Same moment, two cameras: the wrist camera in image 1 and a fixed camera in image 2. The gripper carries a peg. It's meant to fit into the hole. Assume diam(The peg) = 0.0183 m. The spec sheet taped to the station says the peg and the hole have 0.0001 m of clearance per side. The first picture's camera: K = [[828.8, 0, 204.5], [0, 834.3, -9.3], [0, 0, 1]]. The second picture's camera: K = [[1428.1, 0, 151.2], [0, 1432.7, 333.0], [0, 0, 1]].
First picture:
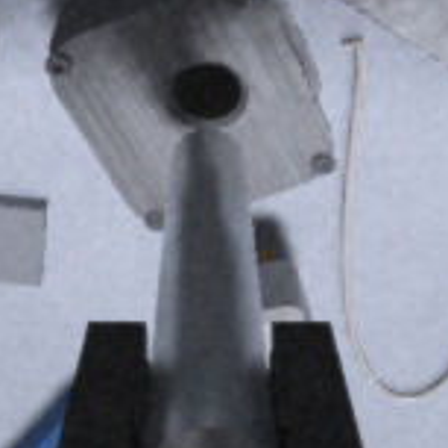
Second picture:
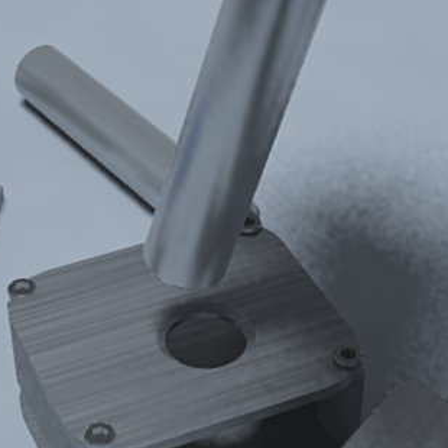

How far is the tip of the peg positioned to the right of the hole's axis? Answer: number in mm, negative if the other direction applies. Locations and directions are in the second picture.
-5
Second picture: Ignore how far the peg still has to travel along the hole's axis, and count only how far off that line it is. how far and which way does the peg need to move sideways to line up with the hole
5 mm right
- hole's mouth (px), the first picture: (206, 96)
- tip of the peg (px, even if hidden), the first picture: (207, 160)
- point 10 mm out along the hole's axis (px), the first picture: (206, 119)
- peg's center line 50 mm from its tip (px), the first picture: (208, 272)
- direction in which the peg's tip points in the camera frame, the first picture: [0.00, -0.21, 0.98]
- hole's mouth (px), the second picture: (206, 335)
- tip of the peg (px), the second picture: (182, 267)
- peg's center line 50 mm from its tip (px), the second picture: (249, 72)
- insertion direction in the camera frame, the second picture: [0.03, 0.74, 0.67]
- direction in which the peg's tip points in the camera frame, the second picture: [-0.24, 0.71, 0.66]
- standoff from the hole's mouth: 20 mm
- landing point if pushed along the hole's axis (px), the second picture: (183, 335)
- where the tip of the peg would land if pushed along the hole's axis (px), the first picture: (207, 111)
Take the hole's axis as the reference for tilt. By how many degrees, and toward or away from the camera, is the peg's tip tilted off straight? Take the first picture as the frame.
15.8 degrees, away from the camera.
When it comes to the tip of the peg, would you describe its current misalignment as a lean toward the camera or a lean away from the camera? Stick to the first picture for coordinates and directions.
Away
